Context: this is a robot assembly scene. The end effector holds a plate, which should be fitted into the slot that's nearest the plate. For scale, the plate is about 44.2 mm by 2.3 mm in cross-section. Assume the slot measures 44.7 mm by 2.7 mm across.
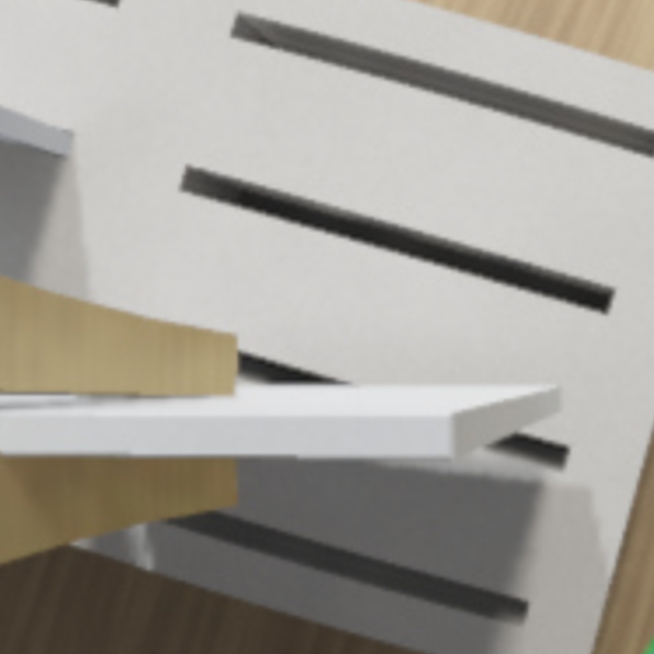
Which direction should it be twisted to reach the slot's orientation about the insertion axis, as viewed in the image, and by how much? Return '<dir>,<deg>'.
clockwise,15.8

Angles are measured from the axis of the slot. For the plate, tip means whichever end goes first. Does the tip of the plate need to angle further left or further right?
Further left

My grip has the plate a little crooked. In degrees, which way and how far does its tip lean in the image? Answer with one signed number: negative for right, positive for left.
-5.0°

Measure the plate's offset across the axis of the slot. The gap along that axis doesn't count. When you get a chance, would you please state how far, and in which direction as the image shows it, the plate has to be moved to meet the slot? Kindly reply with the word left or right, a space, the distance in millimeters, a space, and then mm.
right 1.1 mm

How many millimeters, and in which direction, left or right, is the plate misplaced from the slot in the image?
1.1 mm, left

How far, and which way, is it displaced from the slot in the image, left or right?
1.1 mm left
